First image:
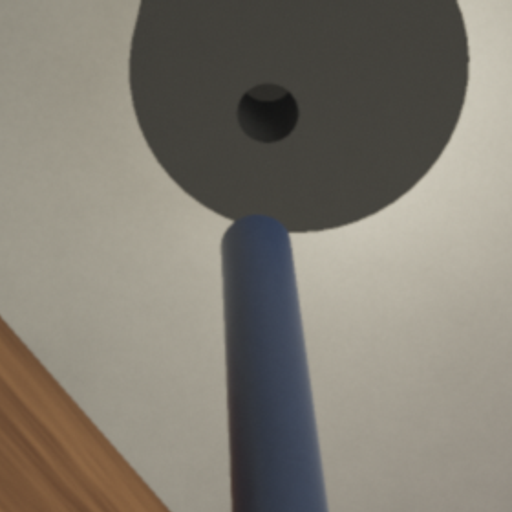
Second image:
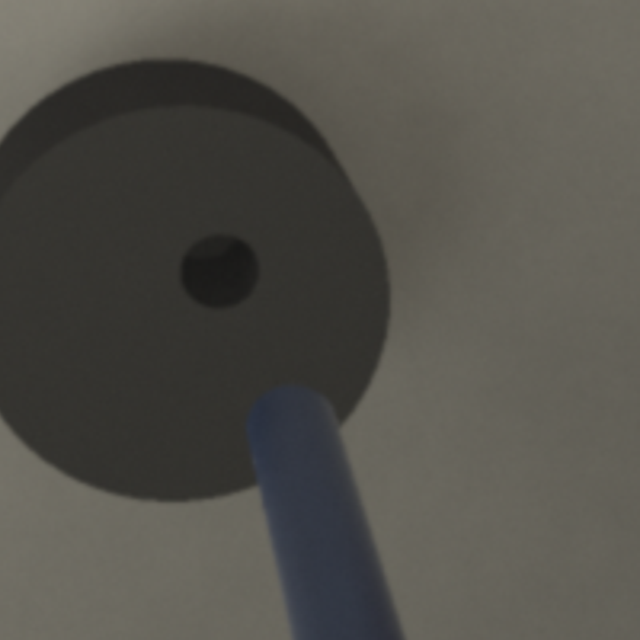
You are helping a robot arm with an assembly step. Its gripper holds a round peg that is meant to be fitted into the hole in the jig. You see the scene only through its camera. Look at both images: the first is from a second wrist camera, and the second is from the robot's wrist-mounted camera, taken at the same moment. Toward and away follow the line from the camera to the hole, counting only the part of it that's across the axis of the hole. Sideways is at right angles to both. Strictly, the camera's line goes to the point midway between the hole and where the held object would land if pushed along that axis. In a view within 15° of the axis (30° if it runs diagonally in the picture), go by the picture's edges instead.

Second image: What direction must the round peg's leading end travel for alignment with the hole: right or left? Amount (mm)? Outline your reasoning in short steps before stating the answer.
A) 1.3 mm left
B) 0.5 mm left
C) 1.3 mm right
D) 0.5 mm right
Tip at [291, 426], hole at [219, 271]
Gap along the axis ≈ 33.8 mm
Pushed straight in, it lands at [234, 271]
Its miss has a component of 13.5 px right
Scale that way ≈ 10.03 px/mm
Offset = 13.5 / 10.03 = 1.3 mm
Answer: A
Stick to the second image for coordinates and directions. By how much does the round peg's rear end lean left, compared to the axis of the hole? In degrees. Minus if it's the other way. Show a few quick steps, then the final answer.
Tip at [291, 426]
20 mm back along its center line: [325, 552]
If it were straight, that would be at [338, 551]
The difference has a component of 12.5 px left
At about 13.7 px/mm, that's 12.5 / 13.7 = 0.9 mm
Its rear end leans asin(0.9 / 20) = 3° that way, so its tip points right
Answer: 3
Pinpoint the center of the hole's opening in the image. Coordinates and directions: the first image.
[267, 113]
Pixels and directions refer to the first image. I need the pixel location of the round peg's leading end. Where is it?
[256, 247]
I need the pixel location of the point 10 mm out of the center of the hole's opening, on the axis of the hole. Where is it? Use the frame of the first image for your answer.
[268, 147]
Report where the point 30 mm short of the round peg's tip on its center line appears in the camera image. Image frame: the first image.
[272, 425]
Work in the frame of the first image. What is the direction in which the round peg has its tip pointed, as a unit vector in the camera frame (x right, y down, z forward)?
[-0.05, -0.63, 0.77]
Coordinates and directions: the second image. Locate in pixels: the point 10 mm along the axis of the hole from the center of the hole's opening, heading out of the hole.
[233, 311]
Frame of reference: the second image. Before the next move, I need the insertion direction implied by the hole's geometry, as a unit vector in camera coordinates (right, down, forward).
[0.00, -0.23, 0.97]
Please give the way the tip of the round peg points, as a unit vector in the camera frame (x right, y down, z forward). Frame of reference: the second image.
[0.05, -0.23, 0.97]
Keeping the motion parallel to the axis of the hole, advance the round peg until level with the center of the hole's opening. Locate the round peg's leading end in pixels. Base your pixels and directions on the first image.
[256, 114]
